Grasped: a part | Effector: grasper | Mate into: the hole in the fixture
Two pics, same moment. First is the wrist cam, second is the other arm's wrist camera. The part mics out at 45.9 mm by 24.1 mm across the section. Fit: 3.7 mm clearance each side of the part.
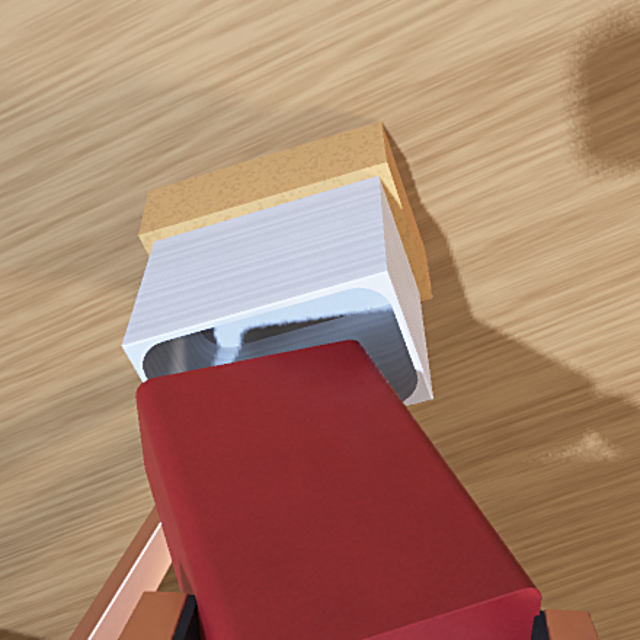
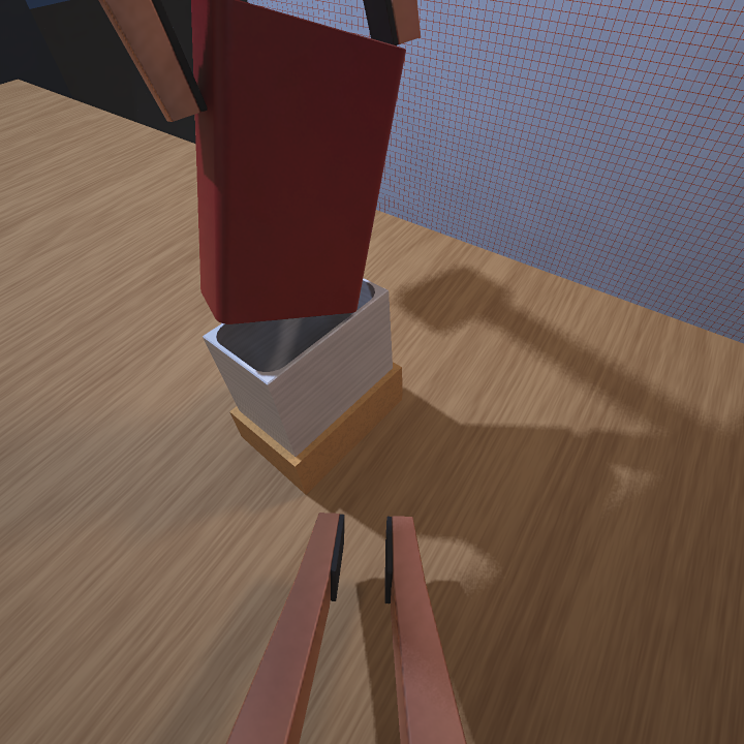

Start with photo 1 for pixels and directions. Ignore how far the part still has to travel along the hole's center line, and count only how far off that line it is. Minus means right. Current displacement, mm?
4.7 mm
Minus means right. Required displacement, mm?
-4.7 mm
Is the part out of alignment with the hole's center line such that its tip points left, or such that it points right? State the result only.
Left
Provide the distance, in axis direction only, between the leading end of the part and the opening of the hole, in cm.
0.85 cm
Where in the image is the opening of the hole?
(282, 374)
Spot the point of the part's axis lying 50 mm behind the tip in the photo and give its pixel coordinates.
(341, 581)
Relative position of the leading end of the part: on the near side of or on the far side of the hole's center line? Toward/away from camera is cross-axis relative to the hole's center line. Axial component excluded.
Far side
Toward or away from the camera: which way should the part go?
Toward the camera
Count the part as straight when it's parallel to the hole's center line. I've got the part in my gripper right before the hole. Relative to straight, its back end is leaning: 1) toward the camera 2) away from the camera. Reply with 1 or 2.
1
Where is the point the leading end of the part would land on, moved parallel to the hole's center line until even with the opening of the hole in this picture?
(258, 381)
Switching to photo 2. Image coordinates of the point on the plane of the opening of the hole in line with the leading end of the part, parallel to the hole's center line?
(287, 320)
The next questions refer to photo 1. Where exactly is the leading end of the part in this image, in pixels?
(256, 408)
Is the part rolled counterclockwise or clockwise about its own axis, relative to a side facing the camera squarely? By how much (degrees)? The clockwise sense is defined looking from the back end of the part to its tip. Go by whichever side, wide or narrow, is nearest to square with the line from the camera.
Clockwise, 18°
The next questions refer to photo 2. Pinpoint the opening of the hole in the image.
(298, 311)
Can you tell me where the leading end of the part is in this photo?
(281, 300)
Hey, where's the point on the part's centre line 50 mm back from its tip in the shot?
(295, 128)
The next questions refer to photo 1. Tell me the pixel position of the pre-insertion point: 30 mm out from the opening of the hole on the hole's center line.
(274, 477)
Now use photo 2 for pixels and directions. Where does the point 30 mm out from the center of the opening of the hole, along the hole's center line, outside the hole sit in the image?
(278, 233)
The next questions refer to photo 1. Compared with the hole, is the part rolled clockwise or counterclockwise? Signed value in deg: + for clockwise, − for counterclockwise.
19
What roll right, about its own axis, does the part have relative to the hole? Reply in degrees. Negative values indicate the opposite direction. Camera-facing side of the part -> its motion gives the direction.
19
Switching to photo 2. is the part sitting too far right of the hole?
no
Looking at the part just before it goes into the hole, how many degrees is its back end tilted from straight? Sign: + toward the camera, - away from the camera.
-9°
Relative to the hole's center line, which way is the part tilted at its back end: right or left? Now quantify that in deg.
Right, 18°
